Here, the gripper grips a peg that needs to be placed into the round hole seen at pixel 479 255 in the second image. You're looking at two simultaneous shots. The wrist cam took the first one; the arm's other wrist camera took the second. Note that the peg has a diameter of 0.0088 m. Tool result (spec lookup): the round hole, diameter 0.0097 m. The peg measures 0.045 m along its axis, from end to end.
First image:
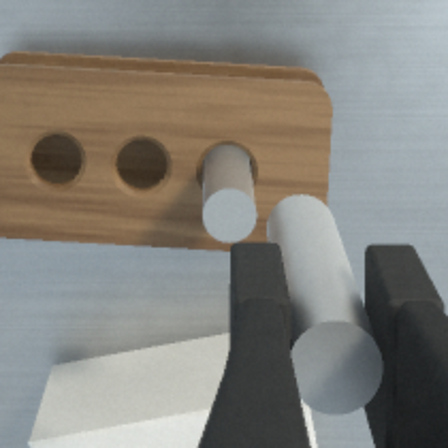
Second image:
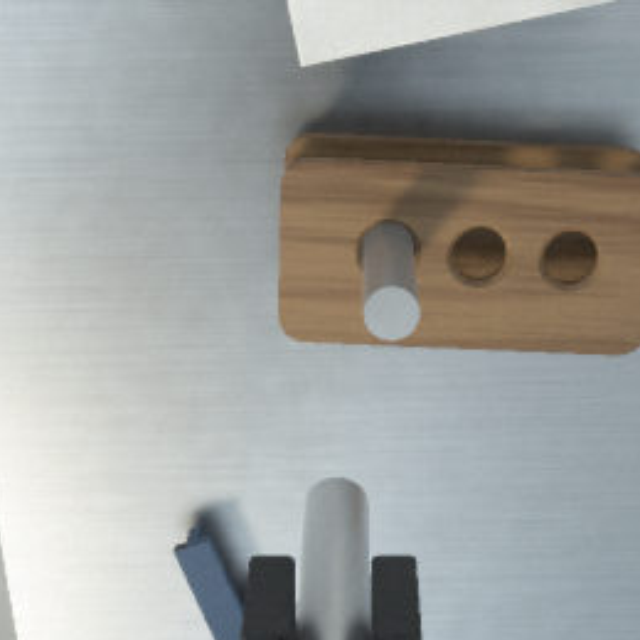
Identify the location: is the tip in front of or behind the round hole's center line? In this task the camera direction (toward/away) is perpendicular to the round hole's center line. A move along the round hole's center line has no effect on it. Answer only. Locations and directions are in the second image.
behind
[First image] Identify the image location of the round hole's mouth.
(141, 166)
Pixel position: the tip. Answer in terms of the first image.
(300, 228)
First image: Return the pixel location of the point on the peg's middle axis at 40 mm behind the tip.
(330, 346)
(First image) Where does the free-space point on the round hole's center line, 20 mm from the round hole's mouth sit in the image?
(135, 194)
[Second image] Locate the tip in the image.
(336, 506)
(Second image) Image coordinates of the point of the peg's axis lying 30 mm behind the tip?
(333, 624)
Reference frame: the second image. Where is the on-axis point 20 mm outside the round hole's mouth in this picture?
(488, 296)
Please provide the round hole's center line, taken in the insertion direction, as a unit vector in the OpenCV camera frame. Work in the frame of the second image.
[0.00, -0.55, 0.83]
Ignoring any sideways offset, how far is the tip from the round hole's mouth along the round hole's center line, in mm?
73.8 mm
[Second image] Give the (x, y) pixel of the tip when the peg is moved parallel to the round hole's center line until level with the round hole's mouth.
(340, 310)
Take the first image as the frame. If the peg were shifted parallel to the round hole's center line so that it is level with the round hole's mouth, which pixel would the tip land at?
(272, 115)
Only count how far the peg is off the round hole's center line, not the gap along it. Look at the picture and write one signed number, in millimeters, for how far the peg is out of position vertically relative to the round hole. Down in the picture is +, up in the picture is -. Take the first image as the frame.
-9.5 mm
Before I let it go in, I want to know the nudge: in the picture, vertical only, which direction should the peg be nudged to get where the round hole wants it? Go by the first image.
Down
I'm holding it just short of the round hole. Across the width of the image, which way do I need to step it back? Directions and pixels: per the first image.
To the left.
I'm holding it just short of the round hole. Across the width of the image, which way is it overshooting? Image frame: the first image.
To the right.
